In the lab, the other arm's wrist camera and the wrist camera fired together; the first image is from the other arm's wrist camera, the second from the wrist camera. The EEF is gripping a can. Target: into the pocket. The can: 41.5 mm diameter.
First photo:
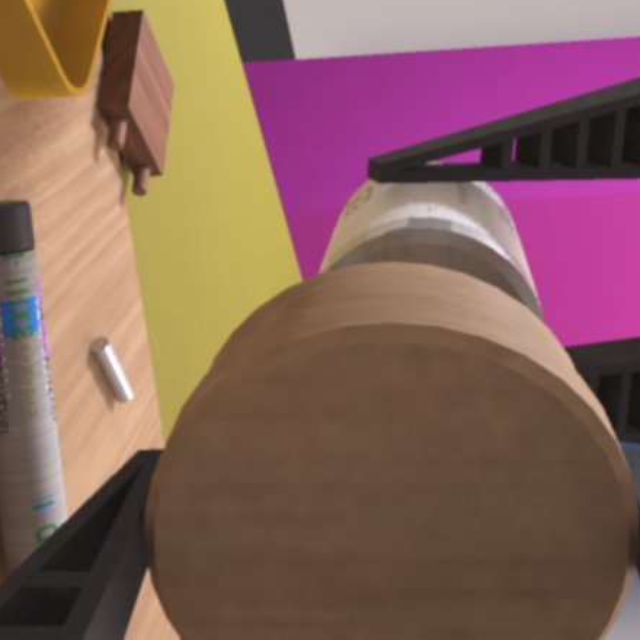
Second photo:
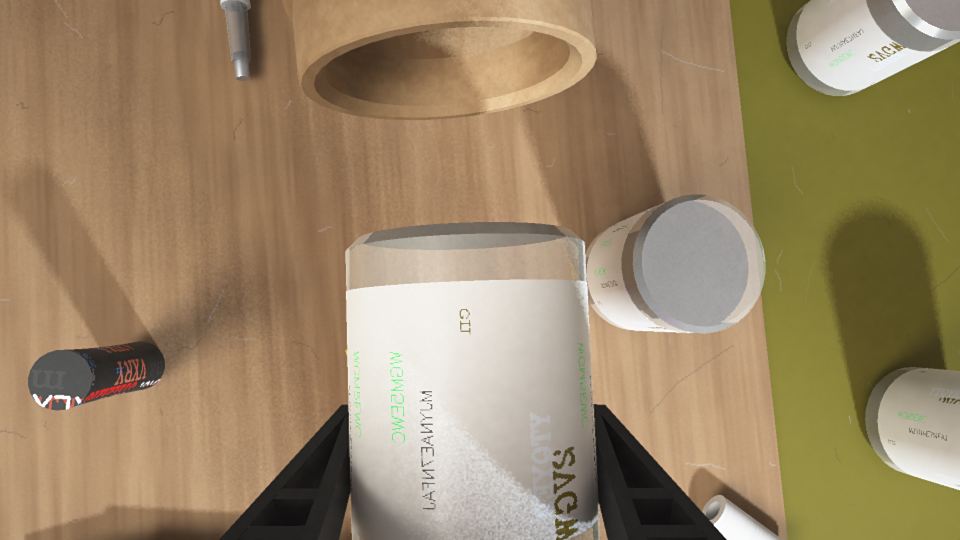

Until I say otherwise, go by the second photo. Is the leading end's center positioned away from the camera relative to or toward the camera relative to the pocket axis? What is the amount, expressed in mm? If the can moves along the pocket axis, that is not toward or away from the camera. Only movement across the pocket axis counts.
Toward, 5 mm
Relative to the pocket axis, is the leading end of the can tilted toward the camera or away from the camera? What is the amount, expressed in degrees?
Away, 2.5°
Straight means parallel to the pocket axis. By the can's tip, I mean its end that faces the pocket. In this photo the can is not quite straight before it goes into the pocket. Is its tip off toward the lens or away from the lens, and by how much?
Away from the lens, 2.5°
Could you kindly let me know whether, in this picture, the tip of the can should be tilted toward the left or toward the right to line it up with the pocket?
The tip should be tilted toward the left.
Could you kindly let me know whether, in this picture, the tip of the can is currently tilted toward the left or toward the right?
The tip is tilted toward the right.
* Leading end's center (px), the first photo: (422, 350)
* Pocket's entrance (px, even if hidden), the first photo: (392, 445)
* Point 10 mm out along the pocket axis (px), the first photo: (392, 408)
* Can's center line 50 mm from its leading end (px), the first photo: (425, 261)
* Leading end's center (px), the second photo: (465, 238)
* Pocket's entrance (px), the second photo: (449, 80)
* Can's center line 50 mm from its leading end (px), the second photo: (476, 529)
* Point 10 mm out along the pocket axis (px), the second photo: (454, 133)
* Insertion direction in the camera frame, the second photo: [-0.10, -0.99, 0.04]
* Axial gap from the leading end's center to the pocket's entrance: 30 mm
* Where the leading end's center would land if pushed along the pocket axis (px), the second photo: (448, 71)
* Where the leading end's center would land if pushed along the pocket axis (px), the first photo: (429, 446)
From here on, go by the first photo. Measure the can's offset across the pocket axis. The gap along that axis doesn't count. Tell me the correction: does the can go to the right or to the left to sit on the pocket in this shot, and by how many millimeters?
To the left, 5 millimeters
